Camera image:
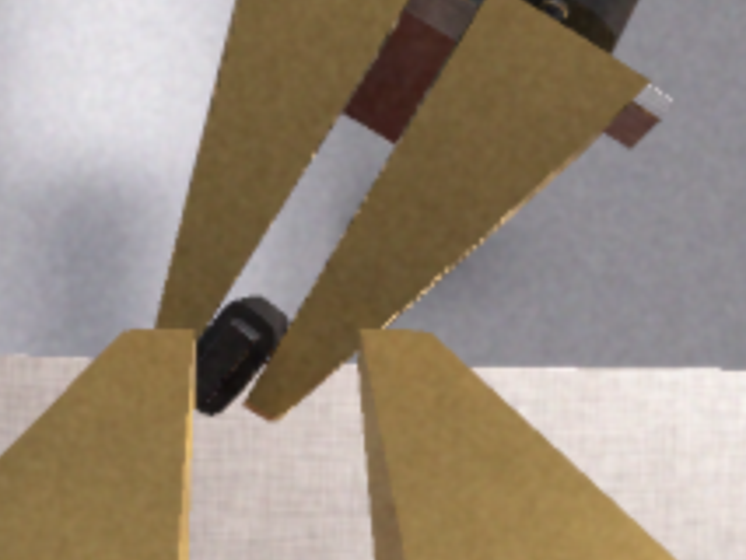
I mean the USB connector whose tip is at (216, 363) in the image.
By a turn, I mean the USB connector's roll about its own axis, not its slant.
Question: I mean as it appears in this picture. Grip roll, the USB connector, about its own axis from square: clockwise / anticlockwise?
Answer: Clockwise

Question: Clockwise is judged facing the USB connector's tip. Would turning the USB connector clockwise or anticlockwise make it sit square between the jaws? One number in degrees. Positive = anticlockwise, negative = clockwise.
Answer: +7.1

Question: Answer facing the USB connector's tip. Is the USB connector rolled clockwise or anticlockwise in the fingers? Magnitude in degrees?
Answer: 7.1° clockwise
